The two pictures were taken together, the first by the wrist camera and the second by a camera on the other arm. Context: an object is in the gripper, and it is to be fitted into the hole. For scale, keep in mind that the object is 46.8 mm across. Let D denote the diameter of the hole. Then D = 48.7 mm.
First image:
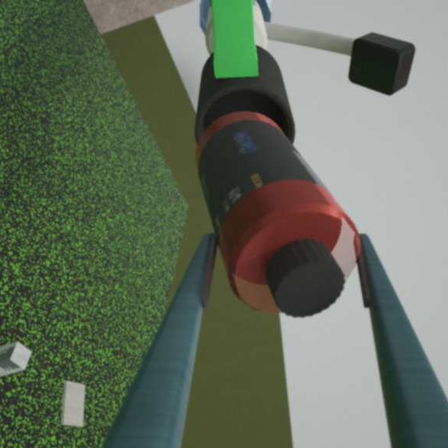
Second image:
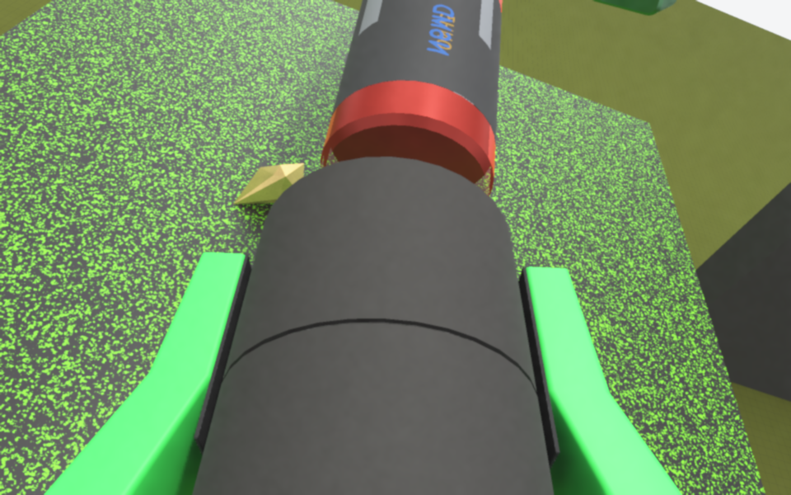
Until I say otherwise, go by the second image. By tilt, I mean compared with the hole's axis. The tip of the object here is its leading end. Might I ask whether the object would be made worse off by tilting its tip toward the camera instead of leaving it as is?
No

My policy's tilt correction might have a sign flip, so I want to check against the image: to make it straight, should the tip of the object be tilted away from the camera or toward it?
The tip should be tilted toward the camera.

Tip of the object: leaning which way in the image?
Left

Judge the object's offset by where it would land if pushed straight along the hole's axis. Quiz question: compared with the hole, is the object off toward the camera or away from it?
Away from it

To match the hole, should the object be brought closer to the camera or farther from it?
Closer

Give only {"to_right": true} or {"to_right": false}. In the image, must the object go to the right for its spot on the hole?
{"to_right": false}
